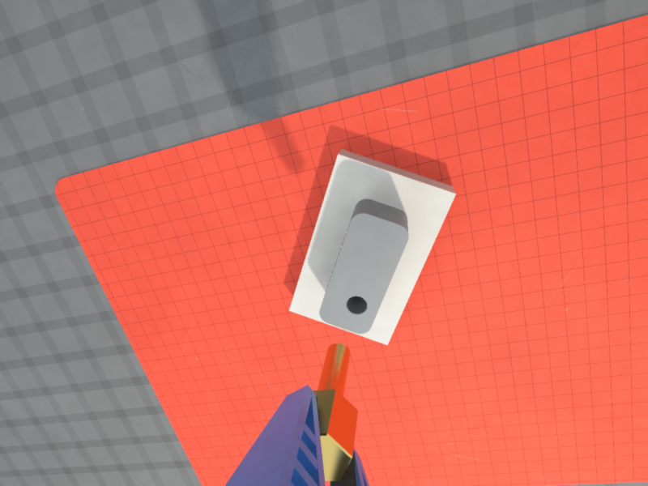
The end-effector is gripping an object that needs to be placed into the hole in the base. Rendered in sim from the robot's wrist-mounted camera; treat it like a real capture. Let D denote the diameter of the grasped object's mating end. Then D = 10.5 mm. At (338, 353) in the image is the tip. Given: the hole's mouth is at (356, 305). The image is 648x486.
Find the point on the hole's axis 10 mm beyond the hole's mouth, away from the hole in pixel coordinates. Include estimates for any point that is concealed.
(354, 315)

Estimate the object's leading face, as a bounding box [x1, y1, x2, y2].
[327, 343, 350, 362]

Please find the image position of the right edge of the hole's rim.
(366, 307)

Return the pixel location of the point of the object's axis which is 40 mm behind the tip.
(324, 422)

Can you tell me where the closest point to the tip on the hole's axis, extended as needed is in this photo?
(348, 353)

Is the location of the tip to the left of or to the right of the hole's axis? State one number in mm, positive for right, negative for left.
-4

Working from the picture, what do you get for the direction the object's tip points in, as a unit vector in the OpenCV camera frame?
[0.16, -0.38, 0.91]

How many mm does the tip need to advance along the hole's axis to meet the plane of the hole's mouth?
41 mm

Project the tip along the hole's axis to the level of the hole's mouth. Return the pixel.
(348, 305)

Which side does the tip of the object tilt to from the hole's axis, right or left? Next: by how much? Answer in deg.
0°
